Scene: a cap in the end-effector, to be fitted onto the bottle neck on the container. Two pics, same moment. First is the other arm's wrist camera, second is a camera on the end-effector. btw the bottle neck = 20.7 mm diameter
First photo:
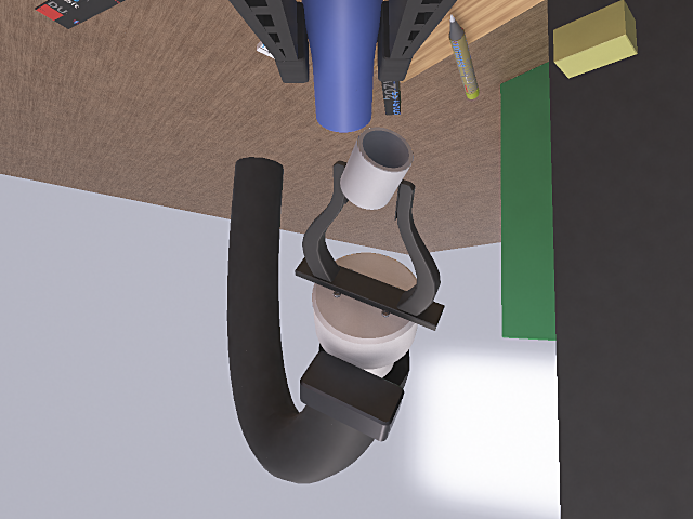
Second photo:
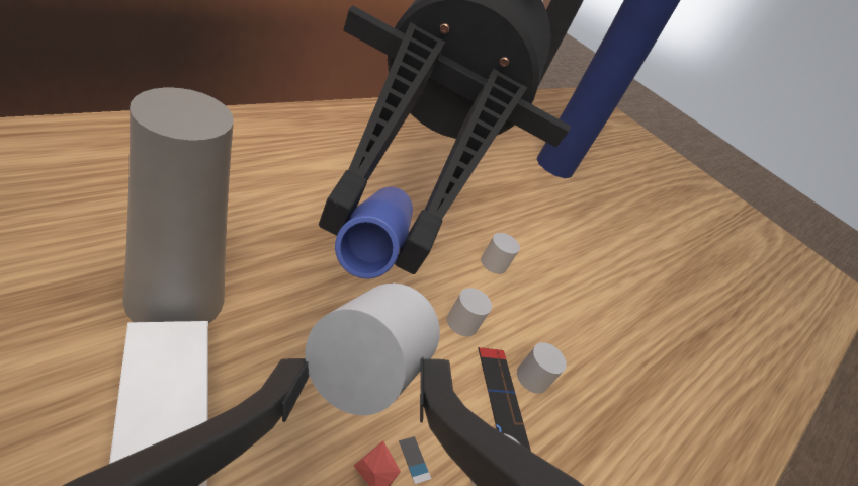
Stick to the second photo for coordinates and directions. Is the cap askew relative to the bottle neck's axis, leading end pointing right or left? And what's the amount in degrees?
Right, 19 degrees
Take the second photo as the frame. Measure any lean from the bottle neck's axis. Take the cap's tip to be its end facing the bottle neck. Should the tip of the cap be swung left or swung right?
It should be swung left.
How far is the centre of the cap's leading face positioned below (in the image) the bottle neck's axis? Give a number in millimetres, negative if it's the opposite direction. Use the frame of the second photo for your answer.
19
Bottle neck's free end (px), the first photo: [343, 116]
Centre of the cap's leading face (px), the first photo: [386, 148]
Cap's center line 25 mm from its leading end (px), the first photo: [367, 184]
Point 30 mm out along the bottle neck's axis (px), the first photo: [344, 178]
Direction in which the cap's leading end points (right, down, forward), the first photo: [0.29, -0.50, -0.82]
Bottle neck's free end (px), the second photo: [366, 248]
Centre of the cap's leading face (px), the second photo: [396, 327]
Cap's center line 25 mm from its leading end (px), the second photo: [357, 359]
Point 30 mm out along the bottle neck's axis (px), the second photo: [354, 267]
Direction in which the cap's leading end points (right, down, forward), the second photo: [0.32, -0.15, 0.94]
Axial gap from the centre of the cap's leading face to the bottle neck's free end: 24 mm
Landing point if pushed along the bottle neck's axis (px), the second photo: [400, 304]
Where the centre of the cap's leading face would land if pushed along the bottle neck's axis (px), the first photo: [389, 98]
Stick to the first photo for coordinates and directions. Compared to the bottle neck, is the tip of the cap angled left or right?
Right.
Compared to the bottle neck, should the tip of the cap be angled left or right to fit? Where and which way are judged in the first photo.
Left.
